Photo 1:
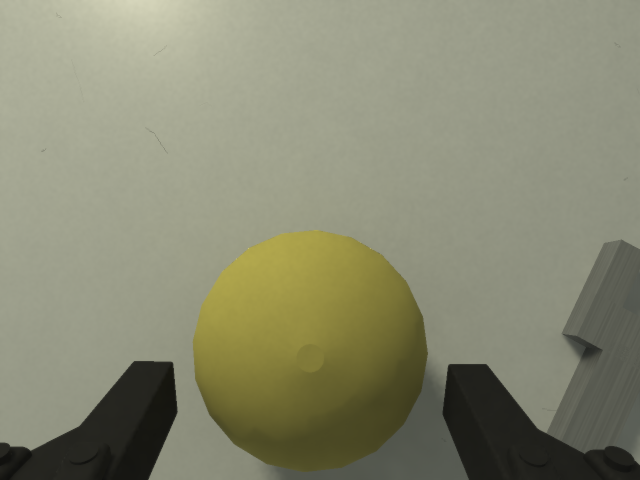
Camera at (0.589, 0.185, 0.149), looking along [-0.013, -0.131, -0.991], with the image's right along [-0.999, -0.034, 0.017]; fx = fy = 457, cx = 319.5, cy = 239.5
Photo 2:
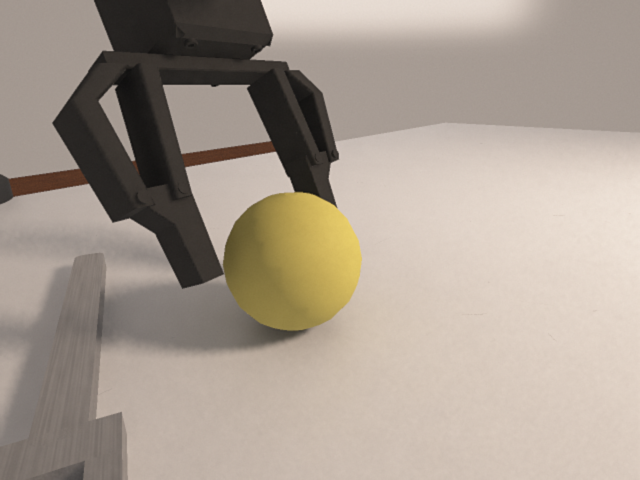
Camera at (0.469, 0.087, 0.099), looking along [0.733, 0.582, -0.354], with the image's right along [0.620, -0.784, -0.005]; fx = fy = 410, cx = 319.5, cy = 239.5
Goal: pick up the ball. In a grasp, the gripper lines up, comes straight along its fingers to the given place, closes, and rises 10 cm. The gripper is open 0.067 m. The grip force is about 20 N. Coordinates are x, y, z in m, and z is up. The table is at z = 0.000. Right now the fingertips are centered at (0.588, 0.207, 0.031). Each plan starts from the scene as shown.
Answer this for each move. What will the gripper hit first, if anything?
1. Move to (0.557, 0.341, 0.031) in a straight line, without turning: Nothing
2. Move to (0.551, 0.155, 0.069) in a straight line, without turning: The ball
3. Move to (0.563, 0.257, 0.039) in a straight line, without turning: Nothing
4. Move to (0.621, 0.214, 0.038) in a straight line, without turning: The ball
